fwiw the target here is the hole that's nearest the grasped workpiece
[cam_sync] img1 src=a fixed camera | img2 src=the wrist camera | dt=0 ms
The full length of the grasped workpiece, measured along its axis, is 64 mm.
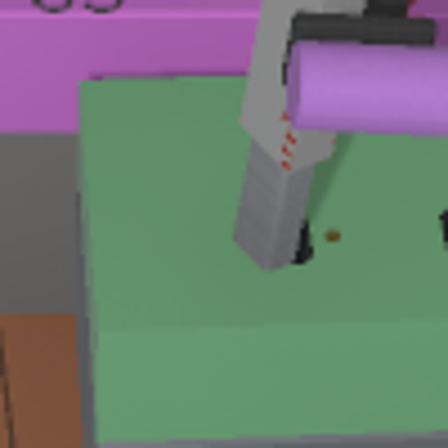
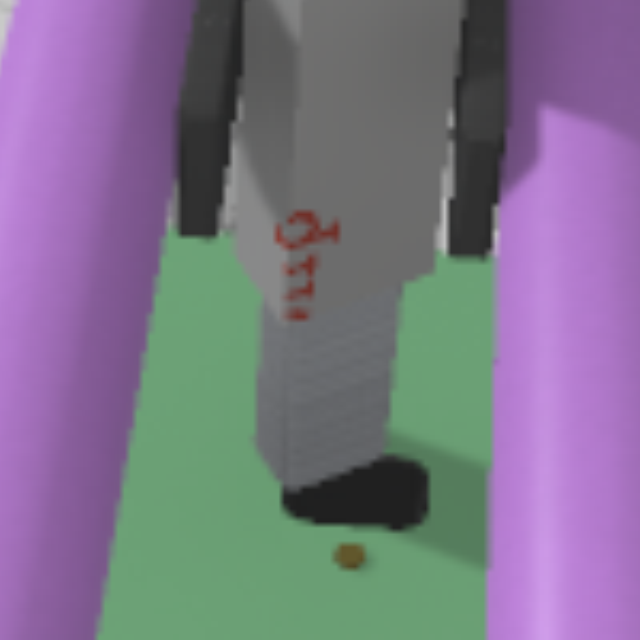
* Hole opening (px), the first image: [284, 238]
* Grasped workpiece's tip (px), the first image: [263, 249]
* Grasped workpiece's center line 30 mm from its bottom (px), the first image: [299, 72]
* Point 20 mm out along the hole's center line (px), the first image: [291, 121]
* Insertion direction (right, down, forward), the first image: [0.01, 0.77, 0.64]
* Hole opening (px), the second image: [355, 489]
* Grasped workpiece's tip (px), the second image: [319, 448]
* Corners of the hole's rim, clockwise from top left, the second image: [289, 449], [426, 460], [422, 529], [282, 517]
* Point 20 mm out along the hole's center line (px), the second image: [377, 270]
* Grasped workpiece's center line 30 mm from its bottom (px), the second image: [343, 137]
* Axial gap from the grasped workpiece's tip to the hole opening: 0.05 cm
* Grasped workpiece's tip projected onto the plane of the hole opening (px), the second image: [319, 453]
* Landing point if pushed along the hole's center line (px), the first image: [263, 253]

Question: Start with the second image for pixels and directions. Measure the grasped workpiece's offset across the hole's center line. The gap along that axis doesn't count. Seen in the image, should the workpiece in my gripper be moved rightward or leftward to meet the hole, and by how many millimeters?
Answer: Rightward, 2.6 mm

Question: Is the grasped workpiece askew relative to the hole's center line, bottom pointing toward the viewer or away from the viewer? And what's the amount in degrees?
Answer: Away, 6°

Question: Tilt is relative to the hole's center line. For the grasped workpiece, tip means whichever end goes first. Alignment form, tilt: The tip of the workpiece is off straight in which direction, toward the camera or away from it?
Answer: The tip is off straight by 6° away from the camera.

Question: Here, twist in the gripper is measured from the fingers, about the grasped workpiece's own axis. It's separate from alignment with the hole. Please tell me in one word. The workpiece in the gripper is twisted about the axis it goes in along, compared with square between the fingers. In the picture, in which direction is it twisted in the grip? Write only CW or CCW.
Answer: CCW

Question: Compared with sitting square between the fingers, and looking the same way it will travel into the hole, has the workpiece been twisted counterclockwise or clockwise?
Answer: counterclockwise

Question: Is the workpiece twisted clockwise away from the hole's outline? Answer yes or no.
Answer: No

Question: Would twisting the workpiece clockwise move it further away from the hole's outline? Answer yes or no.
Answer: No

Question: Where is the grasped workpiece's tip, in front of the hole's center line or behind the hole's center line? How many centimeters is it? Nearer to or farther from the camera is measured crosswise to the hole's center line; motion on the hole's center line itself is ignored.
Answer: Behind, 0.30 cm

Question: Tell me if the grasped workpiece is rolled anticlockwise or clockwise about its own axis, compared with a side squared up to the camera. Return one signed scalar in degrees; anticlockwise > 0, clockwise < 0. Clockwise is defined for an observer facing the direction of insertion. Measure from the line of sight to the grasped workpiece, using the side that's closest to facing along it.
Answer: 31

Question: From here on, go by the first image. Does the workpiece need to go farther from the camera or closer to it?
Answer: Farther from the camera, by 3.0 mm.

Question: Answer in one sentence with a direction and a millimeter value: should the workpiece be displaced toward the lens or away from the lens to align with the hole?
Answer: It should be displaced 3.0 mm away from the lens.
